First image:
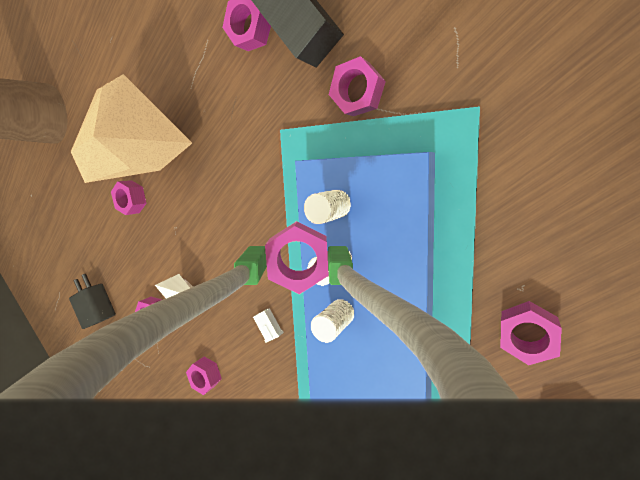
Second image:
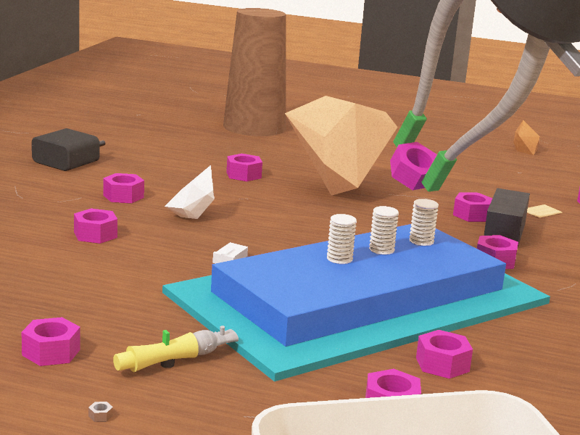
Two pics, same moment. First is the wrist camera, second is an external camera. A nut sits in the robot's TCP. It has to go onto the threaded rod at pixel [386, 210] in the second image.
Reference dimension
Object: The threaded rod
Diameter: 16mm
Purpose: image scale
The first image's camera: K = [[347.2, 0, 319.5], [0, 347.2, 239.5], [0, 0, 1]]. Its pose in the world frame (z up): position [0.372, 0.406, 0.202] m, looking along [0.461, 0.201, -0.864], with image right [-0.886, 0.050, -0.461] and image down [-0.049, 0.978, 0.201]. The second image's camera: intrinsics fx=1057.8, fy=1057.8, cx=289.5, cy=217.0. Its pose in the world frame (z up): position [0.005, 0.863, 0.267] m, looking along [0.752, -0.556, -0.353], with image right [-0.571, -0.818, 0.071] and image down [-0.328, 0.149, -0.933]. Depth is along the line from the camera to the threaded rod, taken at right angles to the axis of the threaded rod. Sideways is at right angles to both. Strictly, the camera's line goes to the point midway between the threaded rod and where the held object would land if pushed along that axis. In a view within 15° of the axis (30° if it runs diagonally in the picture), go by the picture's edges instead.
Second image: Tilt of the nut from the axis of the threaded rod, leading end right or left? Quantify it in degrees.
left, 17.8 degrees
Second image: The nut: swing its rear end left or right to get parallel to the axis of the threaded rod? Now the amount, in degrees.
left, 17.8 degrees
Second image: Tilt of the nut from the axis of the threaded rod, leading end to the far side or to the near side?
far side
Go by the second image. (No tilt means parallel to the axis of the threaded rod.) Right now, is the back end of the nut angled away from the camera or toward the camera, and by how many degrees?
Toward the camera, 21.3 degrees
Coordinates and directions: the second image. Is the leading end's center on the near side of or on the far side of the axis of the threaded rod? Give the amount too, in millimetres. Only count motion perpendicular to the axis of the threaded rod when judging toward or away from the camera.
far side, 9 mm
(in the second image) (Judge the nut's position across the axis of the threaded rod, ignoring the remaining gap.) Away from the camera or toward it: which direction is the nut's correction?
Toward the camera.
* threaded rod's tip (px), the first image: [320, 271]
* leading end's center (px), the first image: [298, 252]
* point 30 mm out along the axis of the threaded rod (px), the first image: [289, 290]
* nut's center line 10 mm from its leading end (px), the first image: [297, 258]
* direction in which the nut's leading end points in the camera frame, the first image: [0.00, -0.21, 0.98]
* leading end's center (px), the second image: [410, 173]
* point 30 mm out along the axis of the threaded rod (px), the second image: [391, 163]
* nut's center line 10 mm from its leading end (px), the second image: [417, 162]
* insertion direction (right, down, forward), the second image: [-0.07, 0.93, 0.35]
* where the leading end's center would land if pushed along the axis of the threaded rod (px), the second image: [406, 207]
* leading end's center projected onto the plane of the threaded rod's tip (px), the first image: [320, 243]
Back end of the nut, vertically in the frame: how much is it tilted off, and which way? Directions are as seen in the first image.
13.2°, down
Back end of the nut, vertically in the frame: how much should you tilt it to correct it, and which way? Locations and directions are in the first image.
13.2°, up
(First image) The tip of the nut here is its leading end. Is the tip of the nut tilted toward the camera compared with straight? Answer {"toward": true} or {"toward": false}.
{"toward": false}
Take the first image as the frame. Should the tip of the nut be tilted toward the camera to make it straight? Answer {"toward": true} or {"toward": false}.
{"toward": true}
